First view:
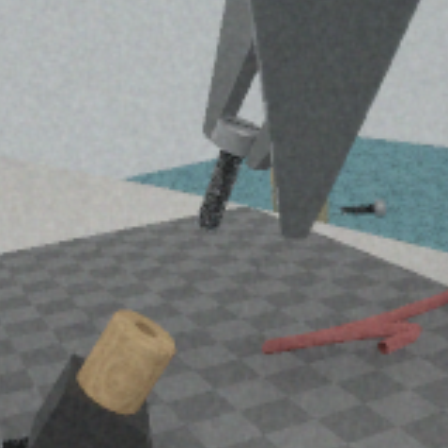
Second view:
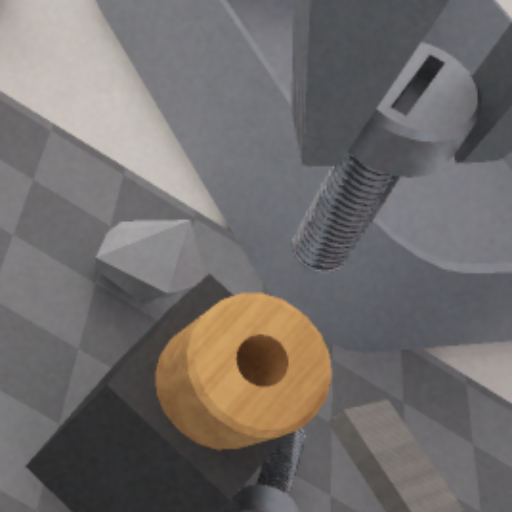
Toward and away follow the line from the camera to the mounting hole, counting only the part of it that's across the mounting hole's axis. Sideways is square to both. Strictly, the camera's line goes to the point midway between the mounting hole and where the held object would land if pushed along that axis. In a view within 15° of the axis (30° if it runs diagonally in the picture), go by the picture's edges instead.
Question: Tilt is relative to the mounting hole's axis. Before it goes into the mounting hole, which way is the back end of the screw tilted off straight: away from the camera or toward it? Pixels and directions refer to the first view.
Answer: The back end is tilted 14° toward the camera.

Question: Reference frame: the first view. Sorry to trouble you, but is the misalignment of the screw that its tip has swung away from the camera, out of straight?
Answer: Yes

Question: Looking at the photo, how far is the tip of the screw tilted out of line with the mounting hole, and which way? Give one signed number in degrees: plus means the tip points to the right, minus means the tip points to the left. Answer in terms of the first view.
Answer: 11°

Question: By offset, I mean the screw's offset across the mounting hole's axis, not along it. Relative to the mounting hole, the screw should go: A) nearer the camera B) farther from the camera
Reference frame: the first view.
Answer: B

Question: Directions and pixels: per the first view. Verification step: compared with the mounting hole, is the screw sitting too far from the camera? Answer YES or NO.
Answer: NO

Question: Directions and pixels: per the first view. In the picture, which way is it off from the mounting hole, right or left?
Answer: left

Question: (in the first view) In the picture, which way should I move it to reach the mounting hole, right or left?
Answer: right

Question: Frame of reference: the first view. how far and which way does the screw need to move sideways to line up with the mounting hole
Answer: 0.8 mm right
